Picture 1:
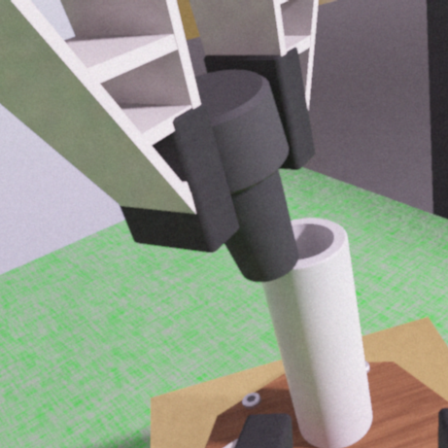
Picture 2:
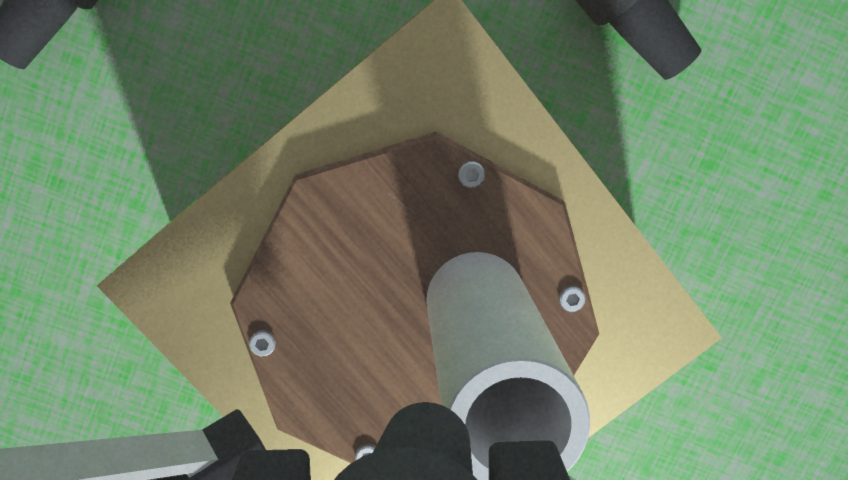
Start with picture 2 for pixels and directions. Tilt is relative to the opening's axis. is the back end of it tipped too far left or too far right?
left

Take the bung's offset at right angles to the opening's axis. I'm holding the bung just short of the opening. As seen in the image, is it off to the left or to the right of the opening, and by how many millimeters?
To the left, 15.2 mm

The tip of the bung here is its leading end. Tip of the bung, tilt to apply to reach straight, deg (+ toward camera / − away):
3°

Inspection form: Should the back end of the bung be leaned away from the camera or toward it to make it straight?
The back end should be leaned 3° away from the camera.
